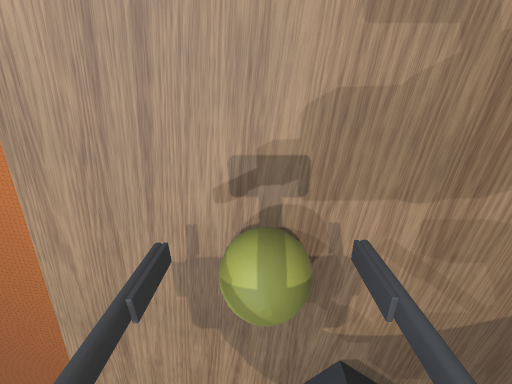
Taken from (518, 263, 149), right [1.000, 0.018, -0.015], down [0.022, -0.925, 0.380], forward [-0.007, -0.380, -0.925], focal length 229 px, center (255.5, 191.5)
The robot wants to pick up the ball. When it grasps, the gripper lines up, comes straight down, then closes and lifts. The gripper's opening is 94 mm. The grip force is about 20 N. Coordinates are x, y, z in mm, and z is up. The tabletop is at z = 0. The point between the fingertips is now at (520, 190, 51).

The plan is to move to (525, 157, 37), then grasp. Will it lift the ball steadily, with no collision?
Yes.
